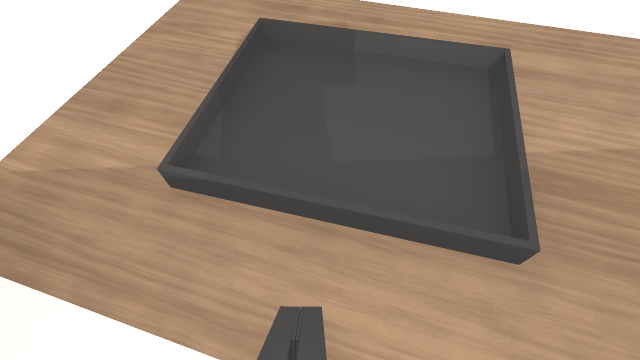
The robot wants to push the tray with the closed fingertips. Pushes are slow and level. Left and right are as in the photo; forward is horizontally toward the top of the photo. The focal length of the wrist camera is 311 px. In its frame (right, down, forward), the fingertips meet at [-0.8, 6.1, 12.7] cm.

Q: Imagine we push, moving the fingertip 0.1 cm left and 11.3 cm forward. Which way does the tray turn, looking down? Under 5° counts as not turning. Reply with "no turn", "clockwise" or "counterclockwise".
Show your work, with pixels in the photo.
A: The push goes from [300, 329] to [305, 128].
In the photo, it goes mostly up.
The center of mass is at [357, 116]. Projected to the push's height, it's at [358, 105].
The push's line passes left of the center of mass.
Pushing up, left of the center of mass, turns it clockwise.
Answer: clockwise
